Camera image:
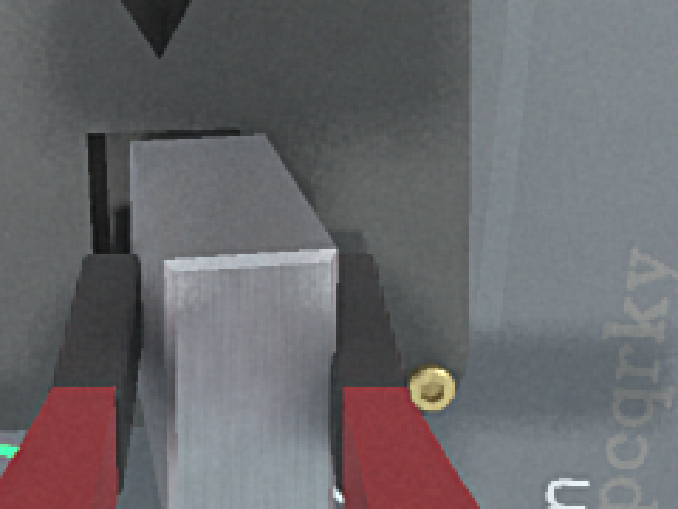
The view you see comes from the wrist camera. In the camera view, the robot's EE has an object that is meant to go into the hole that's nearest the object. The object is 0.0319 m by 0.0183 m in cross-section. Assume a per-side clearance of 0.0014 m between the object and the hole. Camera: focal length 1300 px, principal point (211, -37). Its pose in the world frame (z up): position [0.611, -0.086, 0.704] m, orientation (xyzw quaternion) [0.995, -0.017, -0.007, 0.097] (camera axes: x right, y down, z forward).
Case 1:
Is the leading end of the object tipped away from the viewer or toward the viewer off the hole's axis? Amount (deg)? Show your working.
Leading end at (197, 248)
30 mm back along its center line: (234, 349)
If it were straight, that would be at (192, 355)
The difference has a component of 7.9 px toward the viewer
At about 8.1 px/mm, that's 7.9 / 8.1 = 1.0 mm
Its rear end leans asin(1.0 / 30) = 2° that way, so its leading end points away from the viewer
Answer: 2° away

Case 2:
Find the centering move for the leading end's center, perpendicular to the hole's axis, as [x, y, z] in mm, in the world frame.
[-4.3, -1.4, 0.0]

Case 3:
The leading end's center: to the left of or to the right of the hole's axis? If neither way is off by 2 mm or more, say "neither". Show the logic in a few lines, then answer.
Leading end at (197, 248), hole at (167, 249)
Gap along the axis ≈ 2.8 mm
Pushed straight in, it lands at (198, 239)
Its miss has a component of 29.5 px to the right
Scale that way ≈ 7.2 px/mm
Offset = 29.5 / 7.2 = 4.1 mm
Answer: Right

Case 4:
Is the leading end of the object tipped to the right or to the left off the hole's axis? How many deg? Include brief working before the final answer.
Leading end at (197, 248)
30 mm back along its center line: (234, 349)
If it were straight, that would be at (192, 355)
The difference has a component of 42.0 px to the right
At about 8.76 px/mm, that's 42.0 / 8.76 = 4.8 mm
Its rear end leans asin(4.8 / 30) = 9° that way, so its leading end points to the left
Answer: 9° left

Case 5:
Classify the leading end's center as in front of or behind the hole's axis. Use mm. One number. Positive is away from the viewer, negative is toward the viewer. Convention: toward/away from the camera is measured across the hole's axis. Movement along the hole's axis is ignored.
-1.8

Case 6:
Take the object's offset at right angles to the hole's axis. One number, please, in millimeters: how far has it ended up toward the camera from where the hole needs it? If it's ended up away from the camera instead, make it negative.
+1.8 mm

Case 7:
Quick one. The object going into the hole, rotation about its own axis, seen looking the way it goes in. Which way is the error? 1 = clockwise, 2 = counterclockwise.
1

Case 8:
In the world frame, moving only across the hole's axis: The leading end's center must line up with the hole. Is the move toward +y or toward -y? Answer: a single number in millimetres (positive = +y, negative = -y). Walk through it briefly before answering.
Move to the right ≈ -4.1 mm, along [0.99, -0.11, 0.00]
Move away from the viewer ≈ 1.8 mm, along [-0.11, -0.99, 0.00]
y: -4.1 × -0.11 + 1.8 × -0.99 = -1.3 mm
Answer: -1.3
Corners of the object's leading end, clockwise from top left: (136, 146), (256, 139), (256, 345), (140, 354)
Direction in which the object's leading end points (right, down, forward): [-0.15, -0.17, 0.97]
